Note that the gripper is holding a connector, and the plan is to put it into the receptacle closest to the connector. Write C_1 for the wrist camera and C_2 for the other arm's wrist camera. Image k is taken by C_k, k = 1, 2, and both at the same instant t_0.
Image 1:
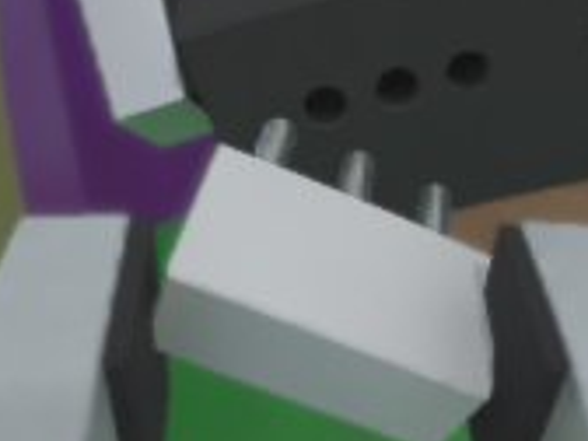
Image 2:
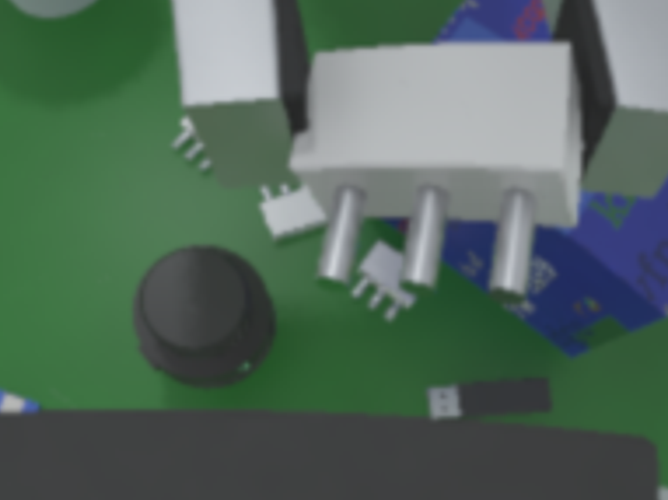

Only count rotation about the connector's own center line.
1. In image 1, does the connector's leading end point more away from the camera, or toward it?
away

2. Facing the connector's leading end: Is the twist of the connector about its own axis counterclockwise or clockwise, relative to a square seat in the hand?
counterclockwise

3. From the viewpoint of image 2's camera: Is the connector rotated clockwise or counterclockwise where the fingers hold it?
counterclockwise

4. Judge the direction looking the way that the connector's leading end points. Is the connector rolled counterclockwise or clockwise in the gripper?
clockwise
